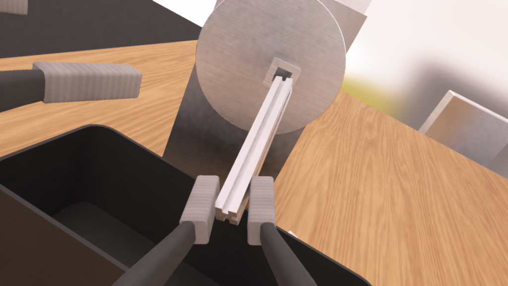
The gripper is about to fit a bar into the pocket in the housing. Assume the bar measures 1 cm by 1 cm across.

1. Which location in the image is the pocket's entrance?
(281, 77)
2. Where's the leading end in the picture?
(284, 84)
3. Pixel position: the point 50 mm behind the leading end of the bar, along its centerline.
(258, 142)
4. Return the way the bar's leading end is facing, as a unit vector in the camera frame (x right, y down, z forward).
[0.32, -0.70, 0.64]
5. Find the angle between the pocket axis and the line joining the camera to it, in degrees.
16°
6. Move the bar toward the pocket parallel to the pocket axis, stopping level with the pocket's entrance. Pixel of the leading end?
(284, 74)
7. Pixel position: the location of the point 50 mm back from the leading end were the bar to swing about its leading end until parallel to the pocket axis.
(284, 116)
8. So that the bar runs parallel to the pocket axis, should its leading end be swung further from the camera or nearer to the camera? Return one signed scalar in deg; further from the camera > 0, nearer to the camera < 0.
19
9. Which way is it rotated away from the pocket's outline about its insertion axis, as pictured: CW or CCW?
CCW
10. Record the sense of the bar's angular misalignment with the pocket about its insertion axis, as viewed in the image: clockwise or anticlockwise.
anticlockwise
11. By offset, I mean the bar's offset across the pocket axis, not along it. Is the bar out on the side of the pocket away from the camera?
No
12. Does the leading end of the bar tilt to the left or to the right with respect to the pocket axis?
right
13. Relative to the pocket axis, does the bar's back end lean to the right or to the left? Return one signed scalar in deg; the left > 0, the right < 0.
15
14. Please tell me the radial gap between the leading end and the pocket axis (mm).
2 mm
